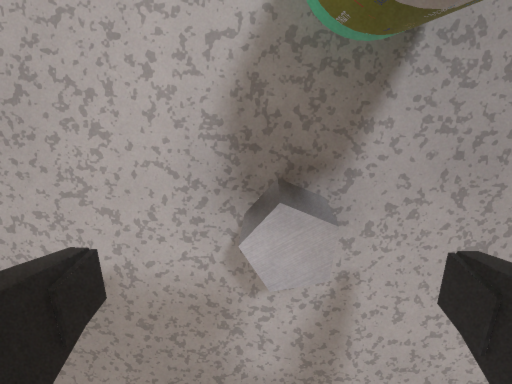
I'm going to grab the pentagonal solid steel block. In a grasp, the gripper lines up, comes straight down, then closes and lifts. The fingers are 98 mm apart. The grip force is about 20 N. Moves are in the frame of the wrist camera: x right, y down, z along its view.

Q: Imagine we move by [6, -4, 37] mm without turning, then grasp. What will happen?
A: It's held firmly, and lifts cleanly.

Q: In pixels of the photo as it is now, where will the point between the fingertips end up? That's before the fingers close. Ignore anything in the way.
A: [279, 241]

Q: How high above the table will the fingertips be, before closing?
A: 14 mm
